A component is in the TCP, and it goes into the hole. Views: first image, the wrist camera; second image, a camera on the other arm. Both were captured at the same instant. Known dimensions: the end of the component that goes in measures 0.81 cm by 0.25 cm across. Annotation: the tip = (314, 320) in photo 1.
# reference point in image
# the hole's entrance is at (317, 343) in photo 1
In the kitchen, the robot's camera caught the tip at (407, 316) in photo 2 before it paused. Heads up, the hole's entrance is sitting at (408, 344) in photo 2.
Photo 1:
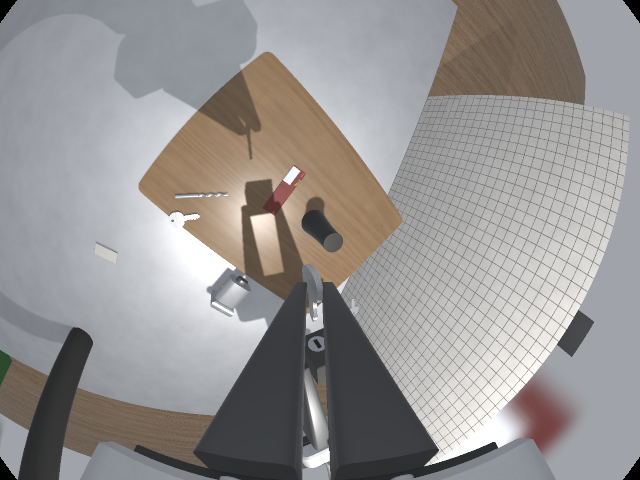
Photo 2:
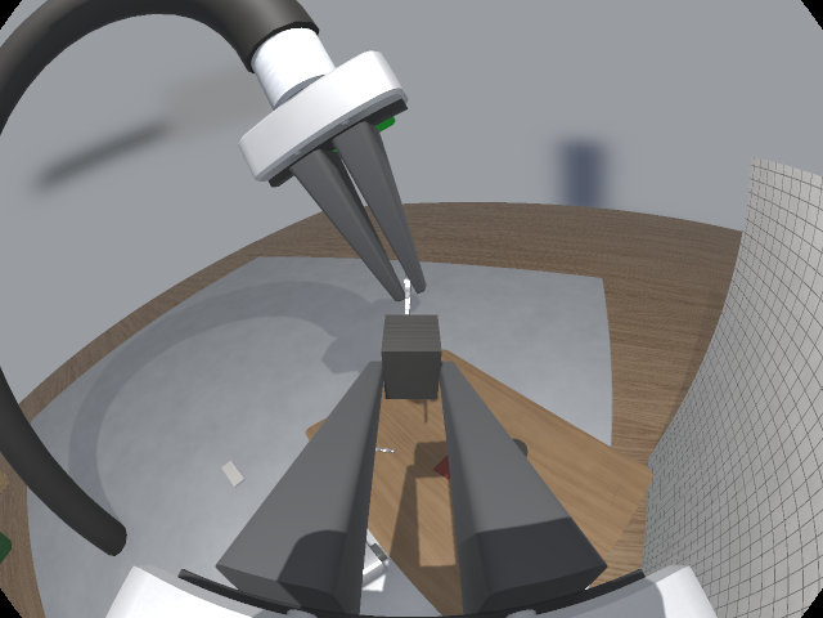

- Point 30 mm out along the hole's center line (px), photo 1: (315, 317)
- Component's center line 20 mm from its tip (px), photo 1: (313, 298)
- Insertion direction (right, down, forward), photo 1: [0.03, 0.86, 0.51]
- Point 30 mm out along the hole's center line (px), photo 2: (408, 311)
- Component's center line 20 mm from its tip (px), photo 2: (408, 298)
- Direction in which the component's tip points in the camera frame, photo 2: [-0.01, 0.56, -0.83]
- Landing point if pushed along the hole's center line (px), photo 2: (406, 346)
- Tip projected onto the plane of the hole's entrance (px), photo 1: (315, 342)
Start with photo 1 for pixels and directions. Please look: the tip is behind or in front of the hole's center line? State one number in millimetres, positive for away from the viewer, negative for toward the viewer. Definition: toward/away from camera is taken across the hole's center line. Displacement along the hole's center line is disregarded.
0.9
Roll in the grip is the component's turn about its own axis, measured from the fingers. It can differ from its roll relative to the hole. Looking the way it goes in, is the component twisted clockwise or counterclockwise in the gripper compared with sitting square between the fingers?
It's twisted counterclockwise in the gripper.
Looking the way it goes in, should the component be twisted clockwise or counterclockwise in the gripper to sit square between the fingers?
It should be twisted clockwise in the gripper.
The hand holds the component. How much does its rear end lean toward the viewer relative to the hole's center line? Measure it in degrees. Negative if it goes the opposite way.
-1
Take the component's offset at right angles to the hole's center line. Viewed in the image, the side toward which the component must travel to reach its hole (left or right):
Right
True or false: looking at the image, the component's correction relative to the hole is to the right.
True
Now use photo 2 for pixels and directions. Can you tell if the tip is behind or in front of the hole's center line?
Behind
